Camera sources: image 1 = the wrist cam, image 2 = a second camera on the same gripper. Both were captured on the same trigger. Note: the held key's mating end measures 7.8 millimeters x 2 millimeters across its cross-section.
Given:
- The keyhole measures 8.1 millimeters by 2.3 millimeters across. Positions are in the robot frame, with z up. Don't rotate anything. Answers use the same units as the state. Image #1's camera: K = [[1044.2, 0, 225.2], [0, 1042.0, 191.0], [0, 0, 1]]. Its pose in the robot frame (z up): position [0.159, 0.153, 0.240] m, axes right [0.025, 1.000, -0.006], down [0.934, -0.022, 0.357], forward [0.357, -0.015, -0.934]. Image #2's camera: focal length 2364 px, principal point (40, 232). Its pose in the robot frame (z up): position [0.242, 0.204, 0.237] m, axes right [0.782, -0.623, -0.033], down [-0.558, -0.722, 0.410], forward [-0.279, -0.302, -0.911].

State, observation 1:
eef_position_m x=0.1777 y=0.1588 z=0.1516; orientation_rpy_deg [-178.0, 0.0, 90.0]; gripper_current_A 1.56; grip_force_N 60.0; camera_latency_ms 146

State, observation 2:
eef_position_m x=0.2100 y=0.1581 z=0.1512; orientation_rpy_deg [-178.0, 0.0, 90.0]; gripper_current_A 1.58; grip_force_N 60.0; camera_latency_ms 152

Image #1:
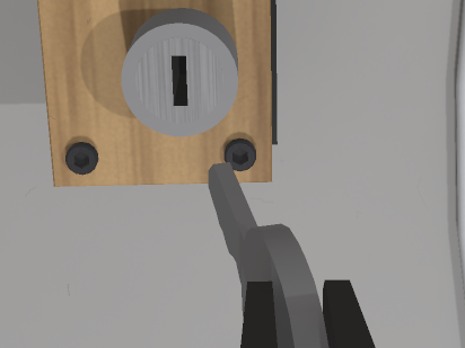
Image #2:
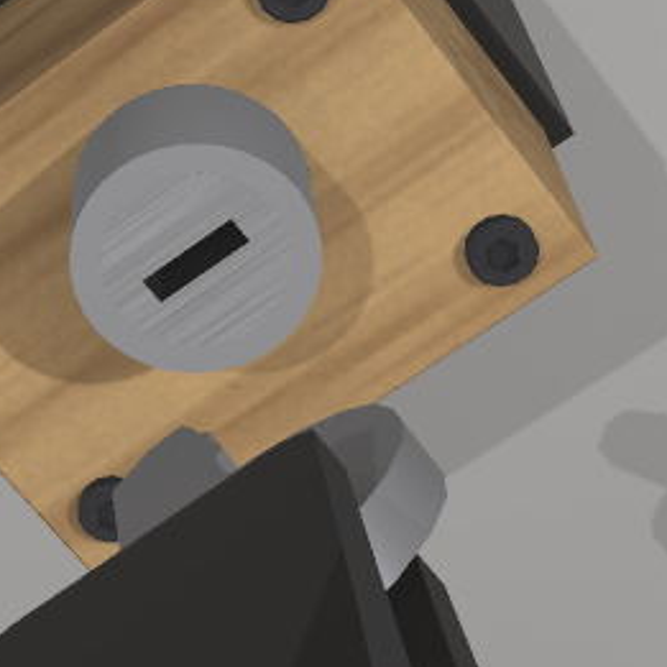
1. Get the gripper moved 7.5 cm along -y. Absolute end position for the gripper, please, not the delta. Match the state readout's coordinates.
x=0.2100 y=0.0831 z=0.1512
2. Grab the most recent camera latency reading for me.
152 ms
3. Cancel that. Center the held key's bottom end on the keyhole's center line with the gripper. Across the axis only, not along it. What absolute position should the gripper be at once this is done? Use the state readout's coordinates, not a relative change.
x=0.2080 y=0.1518 z=0.1512
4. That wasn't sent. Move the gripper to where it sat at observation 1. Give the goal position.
x=0.1777 y=0.1588 z=0.1516
